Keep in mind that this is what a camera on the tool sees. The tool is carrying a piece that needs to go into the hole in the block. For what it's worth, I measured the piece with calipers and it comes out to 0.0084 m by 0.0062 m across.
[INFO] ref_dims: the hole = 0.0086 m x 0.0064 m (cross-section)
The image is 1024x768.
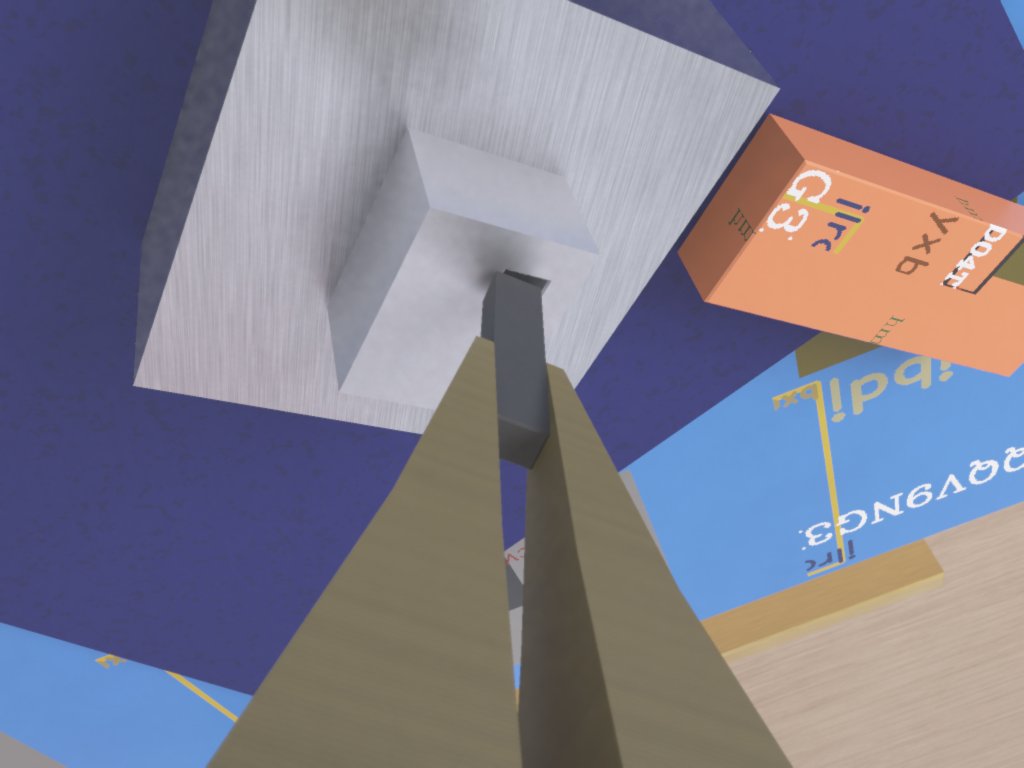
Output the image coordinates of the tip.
(511, 293)
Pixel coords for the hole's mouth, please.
(519, 290)
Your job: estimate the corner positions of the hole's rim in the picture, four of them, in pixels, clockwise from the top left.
(505, 270), (548, 281), (532, 308), (489, 298)
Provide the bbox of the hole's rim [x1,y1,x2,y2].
[489, 270, 548, 308]
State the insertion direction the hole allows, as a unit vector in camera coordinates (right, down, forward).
[-0.22, -0.70, 0.68]
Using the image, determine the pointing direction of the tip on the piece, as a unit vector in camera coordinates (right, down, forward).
[0.00, -0.47, 0.88]
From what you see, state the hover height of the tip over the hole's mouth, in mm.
2 mm
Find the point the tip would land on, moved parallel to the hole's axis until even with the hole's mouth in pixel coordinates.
(509, 287)
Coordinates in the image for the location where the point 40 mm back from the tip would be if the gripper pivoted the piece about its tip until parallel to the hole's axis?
(570, 466)
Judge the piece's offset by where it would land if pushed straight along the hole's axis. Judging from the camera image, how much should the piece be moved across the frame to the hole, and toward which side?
1 mm toward the right
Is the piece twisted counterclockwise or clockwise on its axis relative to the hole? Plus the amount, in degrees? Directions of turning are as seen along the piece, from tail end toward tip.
Counterclockwise, 1°
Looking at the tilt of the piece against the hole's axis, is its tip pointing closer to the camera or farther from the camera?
Farther
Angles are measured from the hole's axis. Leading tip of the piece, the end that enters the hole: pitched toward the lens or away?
Away
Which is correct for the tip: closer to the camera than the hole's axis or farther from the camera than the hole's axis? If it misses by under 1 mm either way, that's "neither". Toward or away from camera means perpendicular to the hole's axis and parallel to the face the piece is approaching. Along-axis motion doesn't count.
Closer
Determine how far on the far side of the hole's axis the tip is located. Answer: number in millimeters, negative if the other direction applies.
-1
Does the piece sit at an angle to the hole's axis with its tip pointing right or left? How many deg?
Right, 7°
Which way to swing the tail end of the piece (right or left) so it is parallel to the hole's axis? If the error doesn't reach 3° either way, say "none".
Right
